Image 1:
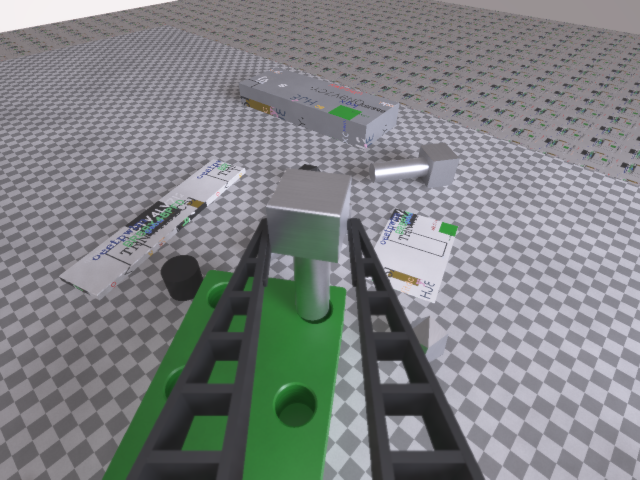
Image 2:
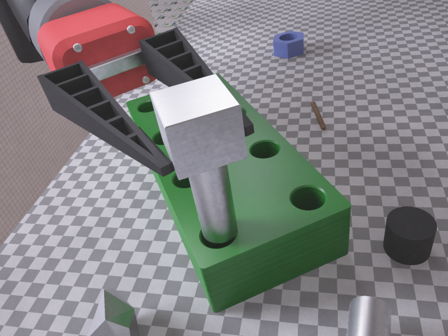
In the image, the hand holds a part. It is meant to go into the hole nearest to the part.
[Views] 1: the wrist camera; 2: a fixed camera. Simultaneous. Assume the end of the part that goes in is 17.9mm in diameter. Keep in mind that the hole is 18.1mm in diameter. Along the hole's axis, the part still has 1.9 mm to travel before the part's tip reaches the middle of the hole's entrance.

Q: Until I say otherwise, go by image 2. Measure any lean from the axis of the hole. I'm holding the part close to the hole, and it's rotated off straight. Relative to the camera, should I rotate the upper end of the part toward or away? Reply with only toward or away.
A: away
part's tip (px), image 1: [312, 306]
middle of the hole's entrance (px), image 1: [315, 308]
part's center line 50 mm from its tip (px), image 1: [311, 237]
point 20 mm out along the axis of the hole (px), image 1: [314, 284]
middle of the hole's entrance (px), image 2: [218, 233]
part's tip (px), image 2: [219, 229]
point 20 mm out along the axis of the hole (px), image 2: [211, 205]
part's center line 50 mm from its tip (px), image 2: [203, 151]
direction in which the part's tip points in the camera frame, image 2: [0.13, 0.76, 0.64]
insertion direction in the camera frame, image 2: [0.15, 0.78, 0.61]
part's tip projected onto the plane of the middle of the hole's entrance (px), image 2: [220, 231]
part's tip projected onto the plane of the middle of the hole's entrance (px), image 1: [312, 308]
